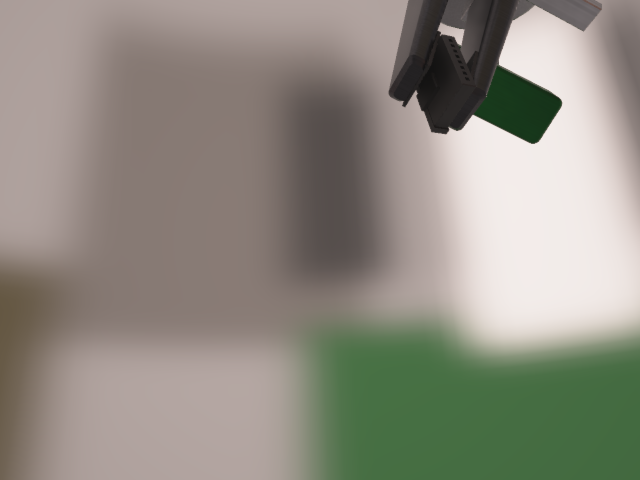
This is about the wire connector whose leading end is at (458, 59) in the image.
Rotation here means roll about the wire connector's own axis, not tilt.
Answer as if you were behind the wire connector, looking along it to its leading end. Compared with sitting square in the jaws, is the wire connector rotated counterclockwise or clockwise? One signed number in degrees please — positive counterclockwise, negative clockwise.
-27
